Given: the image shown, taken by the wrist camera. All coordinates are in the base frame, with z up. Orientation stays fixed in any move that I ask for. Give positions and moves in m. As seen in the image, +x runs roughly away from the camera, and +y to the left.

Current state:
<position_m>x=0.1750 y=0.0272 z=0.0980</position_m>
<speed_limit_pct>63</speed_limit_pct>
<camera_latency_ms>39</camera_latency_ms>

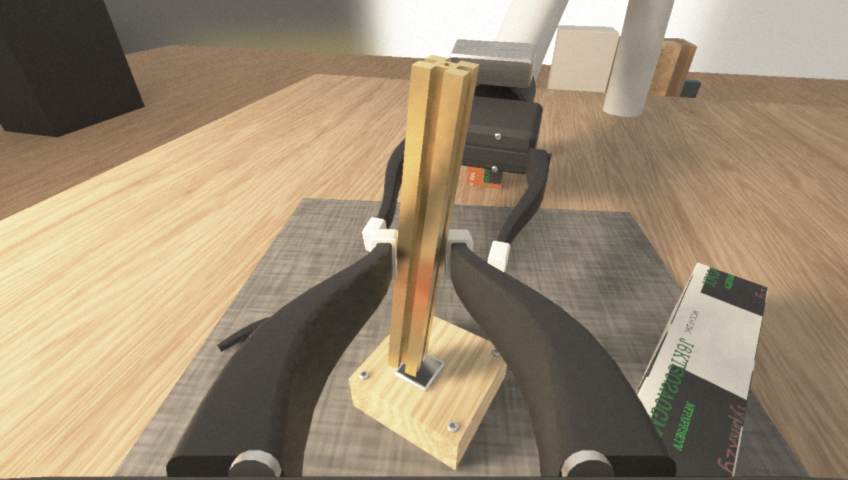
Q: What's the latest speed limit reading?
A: 63%
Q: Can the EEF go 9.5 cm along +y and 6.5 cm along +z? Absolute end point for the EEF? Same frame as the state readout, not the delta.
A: x=0.1750 y=0.1222 z=0.1630
